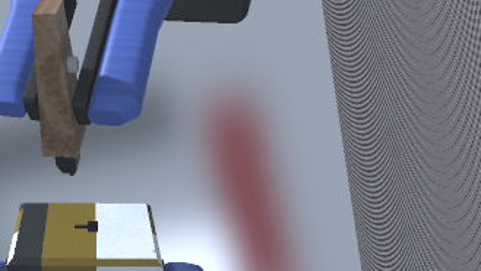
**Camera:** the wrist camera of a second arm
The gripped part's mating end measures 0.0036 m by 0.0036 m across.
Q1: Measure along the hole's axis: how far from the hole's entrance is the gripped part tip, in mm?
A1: 11.8 mm

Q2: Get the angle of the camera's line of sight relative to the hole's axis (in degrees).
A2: 62 degrees

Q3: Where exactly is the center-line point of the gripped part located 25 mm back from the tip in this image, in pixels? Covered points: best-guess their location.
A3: [49, 24]

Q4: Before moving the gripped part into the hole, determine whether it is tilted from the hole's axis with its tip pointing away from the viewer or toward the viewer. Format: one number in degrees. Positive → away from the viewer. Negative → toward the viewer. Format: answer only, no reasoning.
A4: 13

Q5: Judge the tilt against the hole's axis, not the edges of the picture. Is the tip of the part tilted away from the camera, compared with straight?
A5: Yes

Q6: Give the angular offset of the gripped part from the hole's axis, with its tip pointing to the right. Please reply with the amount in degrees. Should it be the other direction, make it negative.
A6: 6

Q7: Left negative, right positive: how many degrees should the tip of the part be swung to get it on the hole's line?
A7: -6°

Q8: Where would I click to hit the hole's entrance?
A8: [86, 226]

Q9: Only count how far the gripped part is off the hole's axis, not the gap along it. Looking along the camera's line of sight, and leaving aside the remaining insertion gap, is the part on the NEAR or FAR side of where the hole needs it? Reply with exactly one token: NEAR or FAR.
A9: NEAR

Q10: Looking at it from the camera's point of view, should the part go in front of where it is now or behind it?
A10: behind

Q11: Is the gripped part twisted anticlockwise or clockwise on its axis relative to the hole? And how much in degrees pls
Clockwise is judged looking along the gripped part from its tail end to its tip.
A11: Unclear from this view: somewhere between 34 degrees clockwise and 3 degrees clockwise. A closer look or another angle would help.

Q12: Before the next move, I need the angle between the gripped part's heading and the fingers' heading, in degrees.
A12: 67 degrees

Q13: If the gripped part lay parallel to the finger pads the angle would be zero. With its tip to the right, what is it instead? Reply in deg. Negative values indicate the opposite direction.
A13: 2

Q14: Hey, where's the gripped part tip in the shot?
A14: [68, 172]

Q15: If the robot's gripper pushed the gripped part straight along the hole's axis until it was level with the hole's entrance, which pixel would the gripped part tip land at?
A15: [68, 235]
